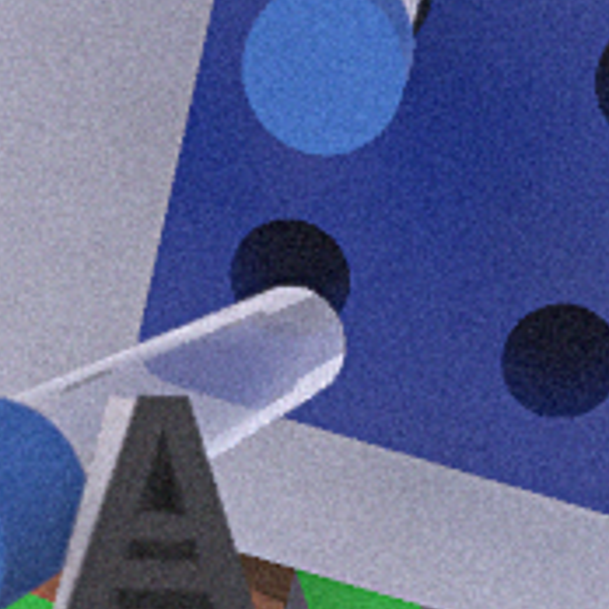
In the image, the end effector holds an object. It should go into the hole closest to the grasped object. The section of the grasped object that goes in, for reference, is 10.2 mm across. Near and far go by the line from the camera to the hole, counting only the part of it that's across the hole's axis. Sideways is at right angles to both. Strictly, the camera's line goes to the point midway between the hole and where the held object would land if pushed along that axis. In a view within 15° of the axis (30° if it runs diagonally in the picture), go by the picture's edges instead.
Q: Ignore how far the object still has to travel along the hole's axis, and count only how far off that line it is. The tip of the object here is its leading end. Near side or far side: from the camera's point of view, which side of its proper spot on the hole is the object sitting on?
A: Near side

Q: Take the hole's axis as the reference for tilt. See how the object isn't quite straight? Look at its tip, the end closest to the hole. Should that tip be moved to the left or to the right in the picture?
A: Left

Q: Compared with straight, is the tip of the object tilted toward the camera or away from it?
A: The tip is tilted 4.6° away from the camera.

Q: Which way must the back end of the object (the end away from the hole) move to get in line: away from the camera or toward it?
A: Away from the camera

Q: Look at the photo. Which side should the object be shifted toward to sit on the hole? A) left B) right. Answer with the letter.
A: A
